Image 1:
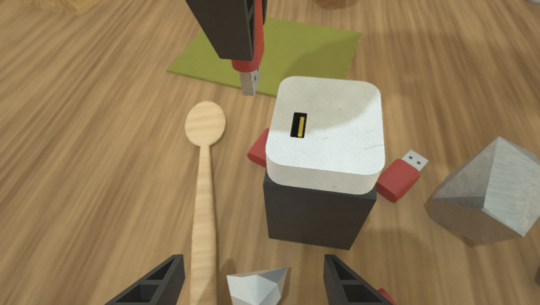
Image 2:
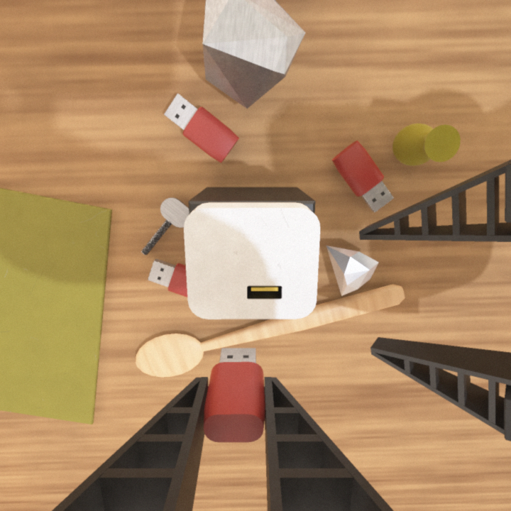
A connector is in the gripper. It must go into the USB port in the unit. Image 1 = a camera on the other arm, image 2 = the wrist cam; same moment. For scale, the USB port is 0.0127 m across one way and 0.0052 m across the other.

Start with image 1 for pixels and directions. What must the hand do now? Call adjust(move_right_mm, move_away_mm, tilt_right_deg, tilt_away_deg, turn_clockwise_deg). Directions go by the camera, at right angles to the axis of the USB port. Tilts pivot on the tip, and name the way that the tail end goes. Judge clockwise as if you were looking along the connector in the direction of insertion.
adjust(17.2, -12.4, 0, 0, 0)
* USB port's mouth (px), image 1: (298, 124)
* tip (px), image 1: (251, 85)
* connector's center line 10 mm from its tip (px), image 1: (249, 62)
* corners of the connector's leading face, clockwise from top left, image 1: (249, 74), (260, 75), (254, 96), (242, 95)
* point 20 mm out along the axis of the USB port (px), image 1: (301, 82)
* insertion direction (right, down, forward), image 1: [0.04, 0.59, 0.80]
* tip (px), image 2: (238, 353)
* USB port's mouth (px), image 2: (264, 292)
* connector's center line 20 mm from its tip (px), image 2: (236, 390)
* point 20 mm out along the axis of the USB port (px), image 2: (266, 317)
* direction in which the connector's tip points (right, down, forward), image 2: [-0.01, -0.28, 0.96]
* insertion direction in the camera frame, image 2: [-0.01, -0.28, 0.96]
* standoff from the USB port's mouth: 9 mm
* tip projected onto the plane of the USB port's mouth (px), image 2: (239, 340)
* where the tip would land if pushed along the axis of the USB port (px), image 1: (253, 102)

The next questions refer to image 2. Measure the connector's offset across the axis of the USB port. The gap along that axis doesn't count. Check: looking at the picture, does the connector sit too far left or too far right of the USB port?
Too far left

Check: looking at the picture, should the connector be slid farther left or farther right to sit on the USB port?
Farther right
